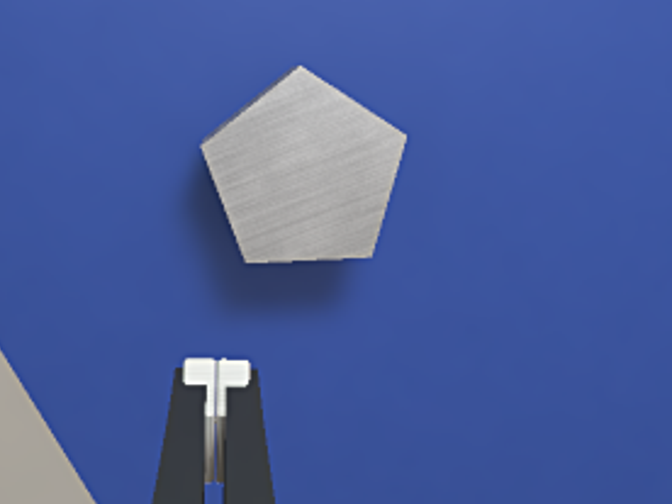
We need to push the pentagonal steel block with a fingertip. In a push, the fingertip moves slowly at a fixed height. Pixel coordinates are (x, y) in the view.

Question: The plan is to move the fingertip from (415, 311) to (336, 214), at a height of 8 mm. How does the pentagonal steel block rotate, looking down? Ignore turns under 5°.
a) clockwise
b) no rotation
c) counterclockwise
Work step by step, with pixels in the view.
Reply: In the view, it goes mostly up.
The center of mass is at (300, 168). Projected to the push's height, it's at (297, 165).
The push's line passes through the center of mass.
Pushing up, through the center of mass, slides it with almost no turn.
Answer: b
